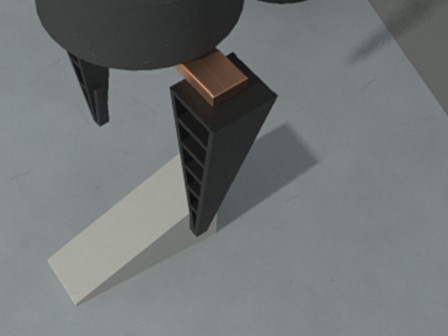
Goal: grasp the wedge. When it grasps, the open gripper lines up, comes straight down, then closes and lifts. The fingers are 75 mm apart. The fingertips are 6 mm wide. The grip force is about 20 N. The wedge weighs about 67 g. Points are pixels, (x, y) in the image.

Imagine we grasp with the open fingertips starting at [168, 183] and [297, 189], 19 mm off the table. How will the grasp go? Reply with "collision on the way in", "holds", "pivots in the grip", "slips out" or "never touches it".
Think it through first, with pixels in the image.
Way in: a finger hits the wedge at [167, 162].
Answer: collision on the way in
